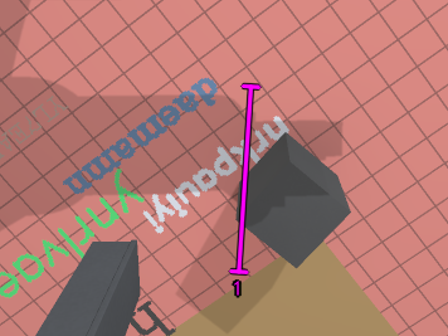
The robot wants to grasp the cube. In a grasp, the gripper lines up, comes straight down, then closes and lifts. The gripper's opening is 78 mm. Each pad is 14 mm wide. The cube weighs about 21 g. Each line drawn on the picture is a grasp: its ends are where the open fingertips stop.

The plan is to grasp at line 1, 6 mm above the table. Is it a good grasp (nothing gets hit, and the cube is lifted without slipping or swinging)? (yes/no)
no
